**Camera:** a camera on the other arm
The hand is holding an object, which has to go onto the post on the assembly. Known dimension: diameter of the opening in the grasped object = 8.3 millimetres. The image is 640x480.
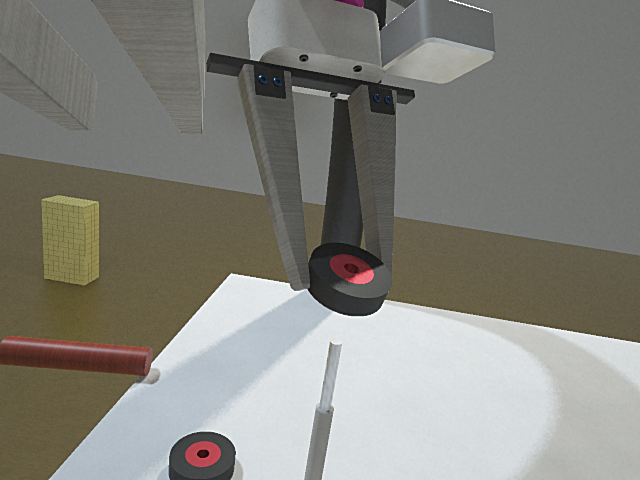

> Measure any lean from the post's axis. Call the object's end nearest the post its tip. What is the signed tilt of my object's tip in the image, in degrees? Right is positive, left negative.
-11°

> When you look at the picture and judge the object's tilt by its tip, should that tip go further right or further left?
The tip should go further right.

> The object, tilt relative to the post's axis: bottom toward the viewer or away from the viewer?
Away

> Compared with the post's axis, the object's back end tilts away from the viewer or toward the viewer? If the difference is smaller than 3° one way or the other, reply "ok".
Toward

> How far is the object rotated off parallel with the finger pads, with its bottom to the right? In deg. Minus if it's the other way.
-1
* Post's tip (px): [336, 341]
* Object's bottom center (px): [343, 287]
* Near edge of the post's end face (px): [335, 344]
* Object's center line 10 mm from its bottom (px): [349, 273]
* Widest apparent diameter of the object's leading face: 83 px
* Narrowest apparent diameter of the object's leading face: 50 px
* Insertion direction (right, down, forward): [-0.14, 0.95, 0.28]
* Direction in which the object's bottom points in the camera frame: [-0.28, 0.79, 0.54]
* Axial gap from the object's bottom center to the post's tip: 31.6 mm
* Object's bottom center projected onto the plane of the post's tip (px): [334, 340]
